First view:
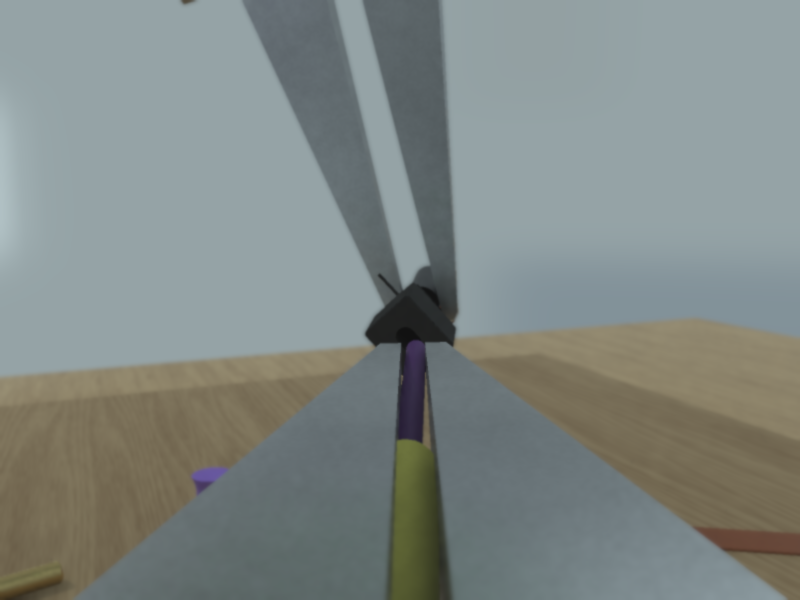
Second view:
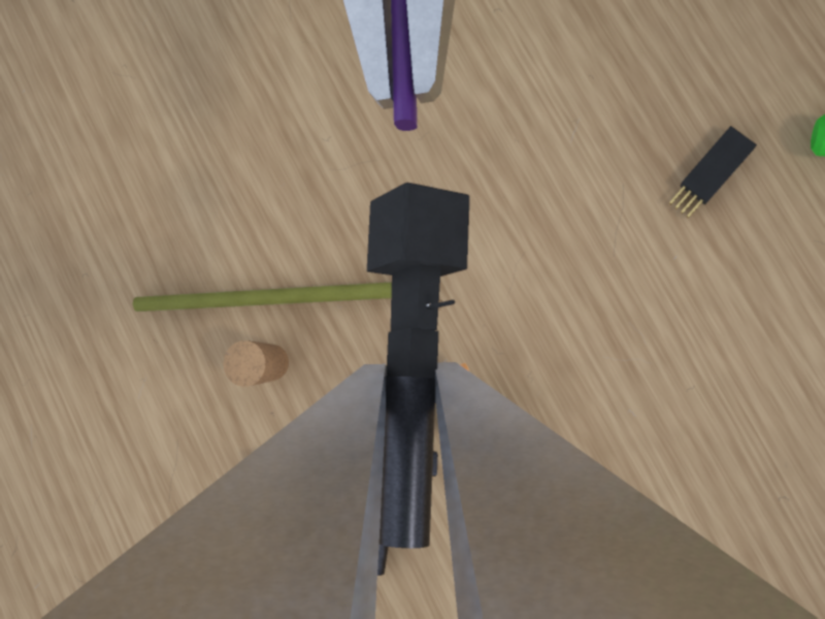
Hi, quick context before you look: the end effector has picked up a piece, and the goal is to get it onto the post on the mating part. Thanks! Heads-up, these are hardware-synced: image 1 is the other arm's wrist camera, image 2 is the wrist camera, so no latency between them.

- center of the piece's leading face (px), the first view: (408, 340)
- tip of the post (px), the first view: (416, 354)
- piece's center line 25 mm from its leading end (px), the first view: (418, 314)
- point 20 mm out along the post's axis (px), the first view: (418, 331)
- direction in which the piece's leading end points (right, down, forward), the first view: [-0.11, 0.24, -0.97]
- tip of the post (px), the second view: (405, 125)
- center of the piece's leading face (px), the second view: (418, 197)
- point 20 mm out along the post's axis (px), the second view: (408, 217)
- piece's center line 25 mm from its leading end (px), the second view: (413, 316)
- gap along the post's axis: 16 mm
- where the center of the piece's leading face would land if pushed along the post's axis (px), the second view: (416, 125)
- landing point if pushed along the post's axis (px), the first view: (406, 358)

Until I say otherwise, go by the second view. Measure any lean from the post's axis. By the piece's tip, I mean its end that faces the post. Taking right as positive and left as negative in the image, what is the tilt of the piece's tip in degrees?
4°

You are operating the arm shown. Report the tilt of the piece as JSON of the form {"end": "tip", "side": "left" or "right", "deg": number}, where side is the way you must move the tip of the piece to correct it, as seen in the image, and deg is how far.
{"end": "tip", "side": "left", "deg": 4}

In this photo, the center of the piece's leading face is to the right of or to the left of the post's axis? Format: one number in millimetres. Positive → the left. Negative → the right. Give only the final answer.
-2

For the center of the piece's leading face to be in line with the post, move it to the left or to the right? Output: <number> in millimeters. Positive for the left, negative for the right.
+2

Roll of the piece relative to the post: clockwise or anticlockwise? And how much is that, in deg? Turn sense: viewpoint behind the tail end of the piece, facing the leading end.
42° clockwise

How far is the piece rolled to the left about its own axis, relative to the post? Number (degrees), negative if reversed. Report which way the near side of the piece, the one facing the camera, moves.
-42

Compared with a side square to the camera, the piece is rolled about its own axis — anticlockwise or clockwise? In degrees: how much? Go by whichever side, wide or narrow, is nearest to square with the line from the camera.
28° clockwise

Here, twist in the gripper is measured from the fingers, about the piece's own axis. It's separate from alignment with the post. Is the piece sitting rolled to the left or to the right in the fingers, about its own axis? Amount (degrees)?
28° right
